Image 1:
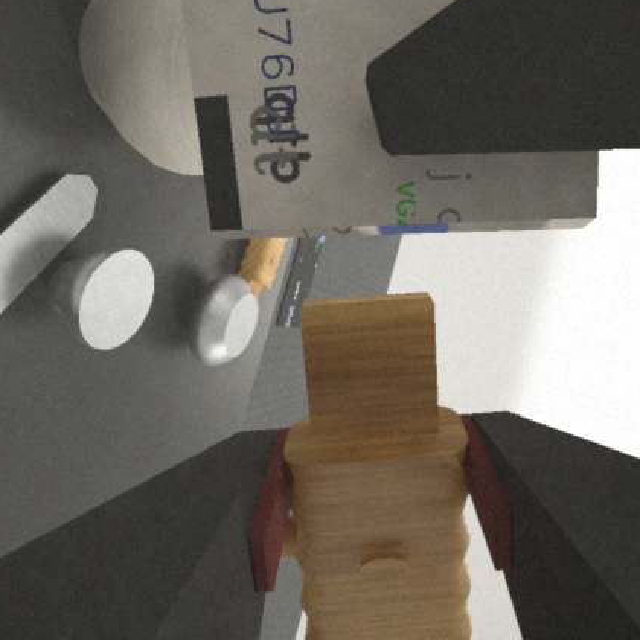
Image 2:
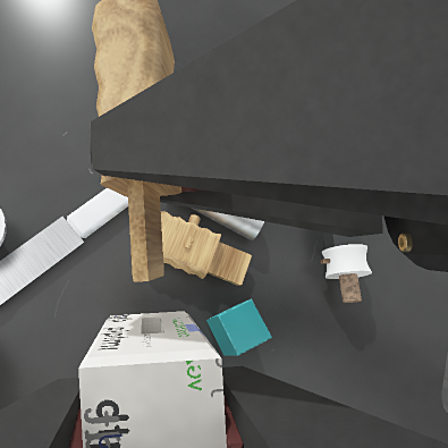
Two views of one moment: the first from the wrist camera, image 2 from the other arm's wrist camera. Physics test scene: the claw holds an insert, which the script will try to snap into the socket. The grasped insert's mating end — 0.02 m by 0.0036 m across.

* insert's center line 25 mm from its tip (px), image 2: [144, 177]
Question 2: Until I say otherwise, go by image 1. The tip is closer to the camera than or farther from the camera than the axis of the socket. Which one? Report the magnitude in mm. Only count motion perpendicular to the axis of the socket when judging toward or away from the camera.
0.2 mm farther
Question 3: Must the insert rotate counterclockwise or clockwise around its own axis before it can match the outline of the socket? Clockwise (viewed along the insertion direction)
counterclockwise
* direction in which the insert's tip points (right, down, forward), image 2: [0.06, 1.00, -0.01]
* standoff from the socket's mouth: 11.0 mm
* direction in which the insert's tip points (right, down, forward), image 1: [-0.06, -0.97, -0.22]
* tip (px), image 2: [150, 278]
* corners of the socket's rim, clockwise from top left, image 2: [141, 317], [160, 316], [164, 332], [141, 334]
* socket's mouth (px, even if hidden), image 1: [374, 224]
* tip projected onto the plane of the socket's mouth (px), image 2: [152, 323]
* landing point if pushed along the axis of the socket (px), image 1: [361, 225]
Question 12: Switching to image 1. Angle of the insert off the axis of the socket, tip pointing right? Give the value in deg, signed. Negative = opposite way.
0
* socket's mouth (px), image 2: [151, 324]
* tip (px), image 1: [366, 298]
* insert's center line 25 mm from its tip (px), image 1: [376, 448]
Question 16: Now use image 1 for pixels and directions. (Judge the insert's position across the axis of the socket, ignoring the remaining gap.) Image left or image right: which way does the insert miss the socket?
Image left
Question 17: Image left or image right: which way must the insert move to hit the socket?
Image right
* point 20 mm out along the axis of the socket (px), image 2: [147, 242]
